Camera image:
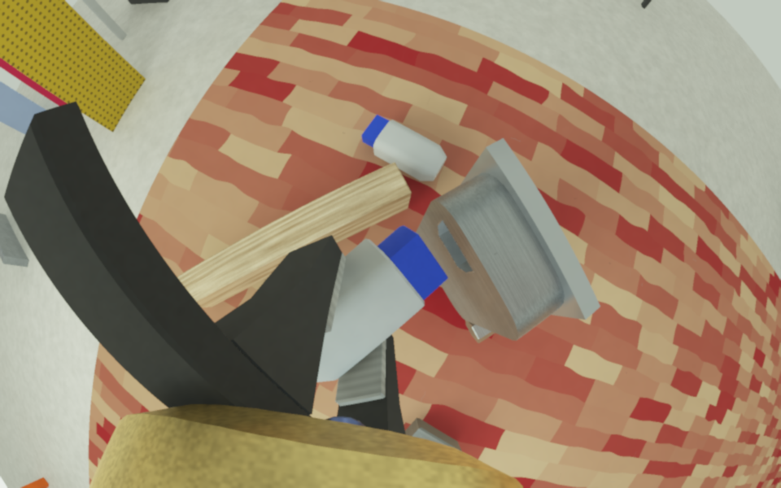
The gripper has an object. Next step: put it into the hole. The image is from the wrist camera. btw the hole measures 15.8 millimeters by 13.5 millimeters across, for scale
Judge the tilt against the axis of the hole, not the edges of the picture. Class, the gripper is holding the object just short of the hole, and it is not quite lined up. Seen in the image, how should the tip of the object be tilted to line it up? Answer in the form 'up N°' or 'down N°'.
down 10.7°

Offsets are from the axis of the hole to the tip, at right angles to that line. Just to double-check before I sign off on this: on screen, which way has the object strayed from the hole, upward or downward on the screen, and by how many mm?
Upward, 4.4 mm

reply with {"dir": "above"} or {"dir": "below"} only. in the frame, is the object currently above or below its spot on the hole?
{"dir": "above"}

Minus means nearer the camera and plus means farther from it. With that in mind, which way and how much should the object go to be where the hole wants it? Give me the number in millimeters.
+10.4 mm

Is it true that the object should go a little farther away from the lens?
Yes
